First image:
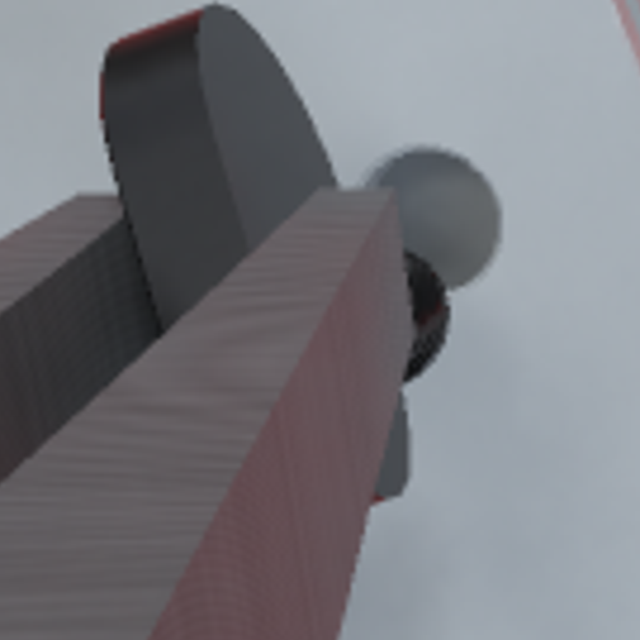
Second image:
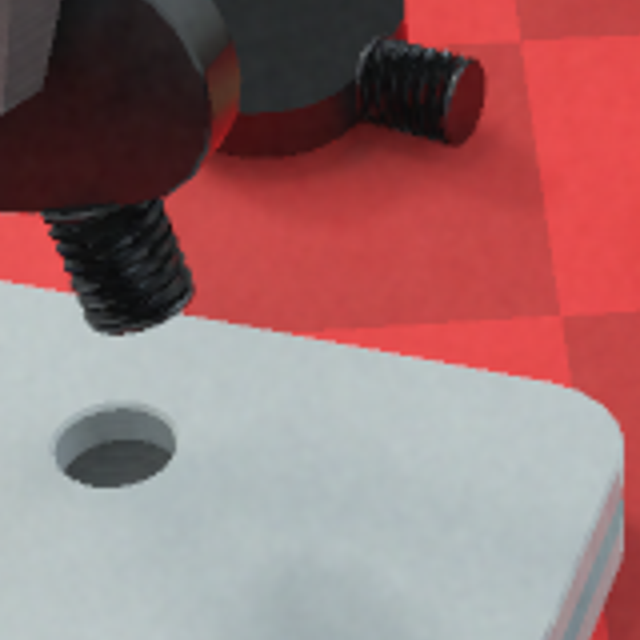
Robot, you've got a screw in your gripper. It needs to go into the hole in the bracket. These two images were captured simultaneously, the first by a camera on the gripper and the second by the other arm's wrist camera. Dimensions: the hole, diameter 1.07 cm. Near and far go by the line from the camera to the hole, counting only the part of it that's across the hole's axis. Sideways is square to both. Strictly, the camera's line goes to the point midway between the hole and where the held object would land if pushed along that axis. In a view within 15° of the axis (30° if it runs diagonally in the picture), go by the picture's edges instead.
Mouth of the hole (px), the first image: [424, 223]
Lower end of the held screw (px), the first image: [380, 320]
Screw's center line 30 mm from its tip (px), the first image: [205, 242]
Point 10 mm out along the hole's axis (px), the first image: [381, 242]
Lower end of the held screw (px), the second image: [143, 307]
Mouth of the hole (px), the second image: [114, 443]
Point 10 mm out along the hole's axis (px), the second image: [99, 357]
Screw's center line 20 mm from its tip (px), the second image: [56, 95]
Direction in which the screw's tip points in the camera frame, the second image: [0.22, 0.78, 0.58]
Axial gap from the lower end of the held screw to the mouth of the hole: 16.6 mm
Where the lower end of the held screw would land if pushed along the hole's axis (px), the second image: [166, 452]
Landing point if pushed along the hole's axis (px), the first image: [451, 283]
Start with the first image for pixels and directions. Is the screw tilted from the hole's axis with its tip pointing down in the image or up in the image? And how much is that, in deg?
Down, 16.3°
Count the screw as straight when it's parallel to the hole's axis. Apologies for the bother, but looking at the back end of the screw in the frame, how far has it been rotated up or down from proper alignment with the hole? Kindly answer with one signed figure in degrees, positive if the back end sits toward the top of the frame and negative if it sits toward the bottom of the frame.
+16.3°
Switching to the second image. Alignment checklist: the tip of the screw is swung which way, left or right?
right
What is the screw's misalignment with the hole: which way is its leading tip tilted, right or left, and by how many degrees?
Right, 11.9 degrees
